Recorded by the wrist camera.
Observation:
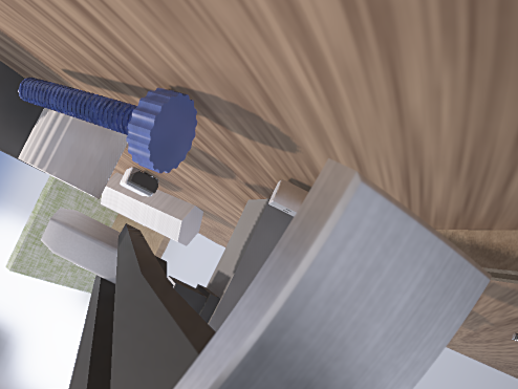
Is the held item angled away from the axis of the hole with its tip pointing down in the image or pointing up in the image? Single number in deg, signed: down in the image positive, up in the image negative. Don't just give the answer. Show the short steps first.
Tip at (162,278)
30 mm back along its center line: (90,243)
If it were straight, that would be at (90,243)
The difference has a component of 0.0 px up in the image
At about 2.7 px/mm, that's 0.0 / 2.7 = 0.0 mm
Its tail end leans asin(0.0 / 30) = 0° that way
Final answer: 0

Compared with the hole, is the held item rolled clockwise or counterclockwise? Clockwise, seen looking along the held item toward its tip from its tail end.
Clockwise

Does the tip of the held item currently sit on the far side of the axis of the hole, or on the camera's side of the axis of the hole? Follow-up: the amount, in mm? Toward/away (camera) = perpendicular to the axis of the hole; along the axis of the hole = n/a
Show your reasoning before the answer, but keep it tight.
Tip at (162,278), hole at (166,290)
Gap along the axis ≈ 6.7 mm
Pushed straight in, it lands at (177,286)
Its miss has a component of 8.7 px towards the camera
Scale that way ≈ 0.55 px/mm
Offset = 8.7 / 0.55 = 15.8 mm
Final answer: Camera's side, 15.8 mm
